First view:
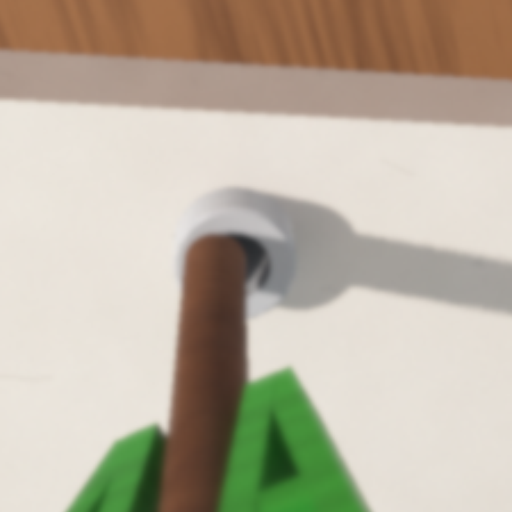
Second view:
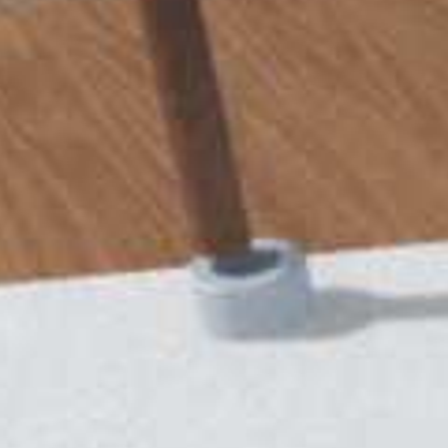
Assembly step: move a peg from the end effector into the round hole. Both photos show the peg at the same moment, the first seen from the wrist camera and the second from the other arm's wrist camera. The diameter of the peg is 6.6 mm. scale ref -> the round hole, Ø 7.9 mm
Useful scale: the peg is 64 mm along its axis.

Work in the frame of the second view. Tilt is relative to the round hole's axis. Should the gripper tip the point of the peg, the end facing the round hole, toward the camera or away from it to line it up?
Away from it
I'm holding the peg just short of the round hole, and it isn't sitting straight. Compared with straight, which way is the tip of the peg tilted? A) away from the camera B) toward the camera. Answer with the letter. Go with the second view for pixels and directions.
B
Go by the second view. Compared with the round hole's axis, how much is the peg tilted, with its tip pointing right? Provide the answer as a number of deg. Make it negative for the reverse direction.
0
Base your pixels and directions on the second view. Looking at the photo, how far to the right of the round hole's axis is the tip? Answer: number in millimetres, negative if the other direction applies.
-2
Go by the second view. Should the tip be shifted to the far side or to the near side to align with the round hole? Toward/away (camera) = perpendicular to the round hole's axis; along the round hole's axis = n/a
near side
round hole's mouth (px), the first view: x=234, y=266
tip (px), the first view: x=214, y=261
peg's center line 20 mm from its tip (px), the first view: x=212, y=344
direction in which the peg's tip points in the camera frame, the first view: [-0.09, -0.28, 0.95]
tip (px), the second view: x=223, y=247
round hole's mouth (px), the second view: x=245, y=262
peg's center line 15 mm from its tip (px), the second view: x=195, y=119
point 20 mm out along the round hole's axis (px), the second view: x=209, y=93
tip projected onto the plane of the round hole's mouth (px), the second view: x=226, y=260
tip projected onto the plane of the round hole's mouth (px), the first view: x=214, y=255
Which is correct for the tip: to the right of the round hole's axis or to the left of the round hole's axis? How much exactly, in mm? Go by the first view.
2 mm left
